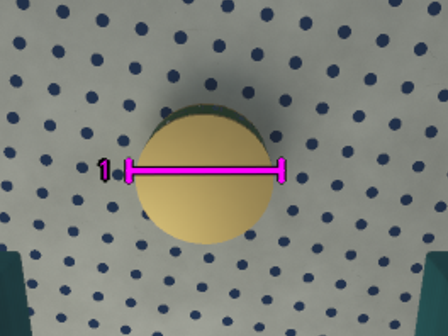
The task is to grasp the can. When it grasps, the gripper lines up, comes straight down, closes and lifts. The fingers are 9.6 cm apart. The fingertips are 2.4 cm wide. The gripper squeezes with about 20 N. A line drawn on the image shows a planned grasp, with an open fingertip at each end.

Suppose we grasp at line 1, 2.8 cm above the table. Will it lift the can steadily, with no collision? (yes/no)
yes
